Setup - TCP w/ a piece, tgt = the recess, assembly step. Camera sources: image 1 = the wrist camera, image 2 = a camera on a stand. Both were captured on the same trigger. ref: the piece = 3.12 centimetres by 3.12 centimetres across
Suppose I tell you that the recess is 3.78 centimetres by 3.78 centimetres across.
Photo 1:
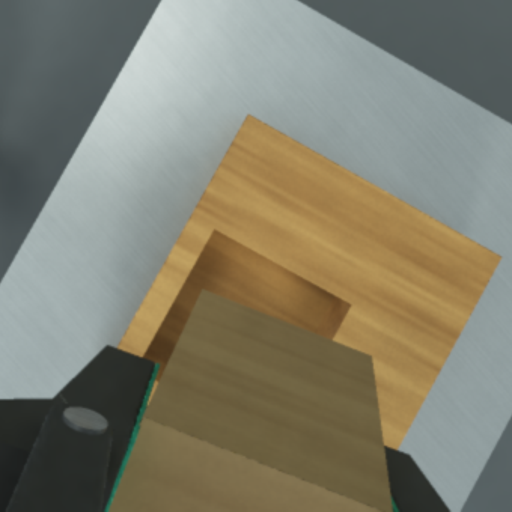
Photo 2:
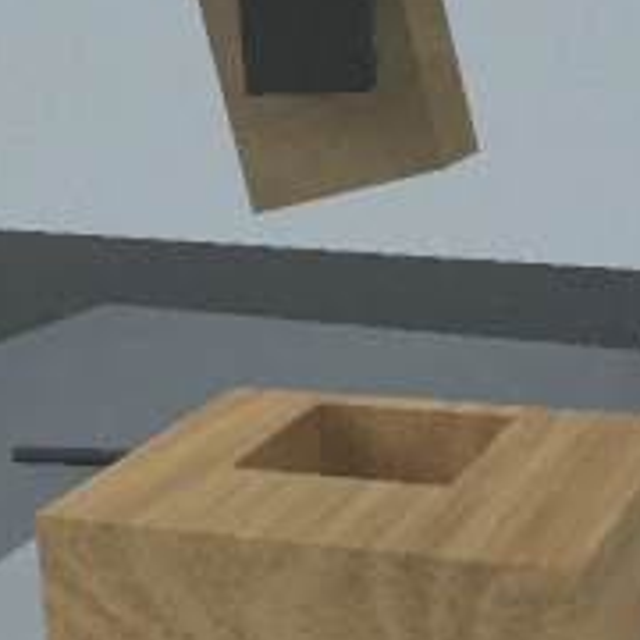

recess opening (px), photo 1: (244, 336)
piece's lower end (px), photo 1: (254, 399)
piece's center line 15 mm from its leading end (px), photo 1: (245, 449)
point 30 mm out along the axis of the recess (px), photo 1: (248, 376)
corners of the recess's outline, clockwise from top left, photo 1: (214, 228), (352, 304), (275, 444), (135, 369)
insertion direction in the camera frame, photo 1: [-0.07, 0.00, 1.00]
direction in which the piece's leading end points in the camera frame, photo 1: [0.07, -0.18, 0.98]
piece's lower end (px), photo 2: (370, 182)
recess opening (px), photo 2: (378, 441)
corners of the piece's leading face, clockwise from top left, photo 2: (253, 214), (306, 193), (479, 151), (444, 169)
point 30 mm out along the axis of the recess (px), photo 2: (370, 267)
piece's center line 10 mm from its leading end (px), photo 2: (355, 121)
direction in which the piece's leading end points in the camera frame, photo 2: [0.25, 0.96, 0.12]
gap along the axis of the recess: 44.3 mm
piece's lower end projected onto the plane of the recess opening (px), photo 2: (382, 442)
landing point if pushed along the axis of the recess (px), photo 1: (247, 334)

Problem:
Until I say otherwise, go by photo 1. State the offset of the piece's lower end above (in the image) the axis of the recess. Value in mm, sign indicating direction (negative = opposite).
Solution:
+0.5

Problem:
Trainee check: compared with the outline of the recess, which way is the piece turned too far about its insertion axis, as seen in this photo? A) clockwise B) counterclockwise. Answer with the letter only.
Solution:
B

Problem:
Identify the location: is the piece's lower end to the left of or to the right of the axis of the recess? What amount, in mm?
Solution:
0.7 mm right

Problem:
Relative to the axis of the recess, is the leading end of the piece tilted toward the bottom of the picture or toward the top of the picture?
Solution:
up

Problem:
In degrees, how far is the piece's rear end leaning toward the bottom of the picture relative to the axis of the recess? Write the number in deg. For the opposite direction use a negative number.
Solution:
+10
